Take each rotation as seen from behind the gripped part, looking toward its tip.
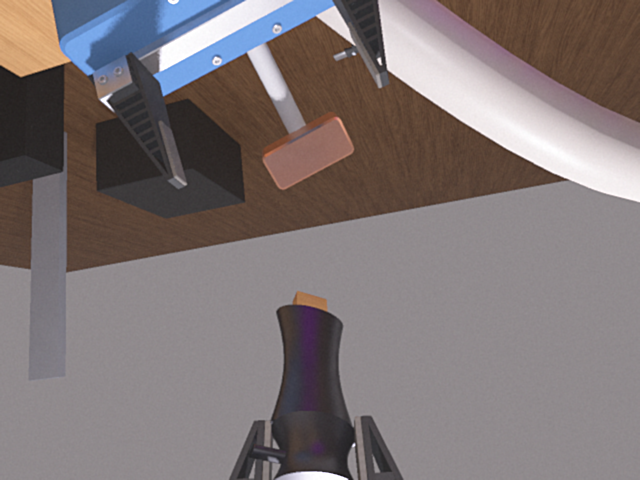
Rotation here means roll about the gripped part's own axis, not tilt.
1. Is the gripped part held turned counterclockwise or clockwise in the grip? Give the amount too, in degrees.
clockwise, 22°
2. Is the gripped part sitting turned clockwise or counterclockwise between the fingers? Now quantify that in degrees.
clockwise, 22°
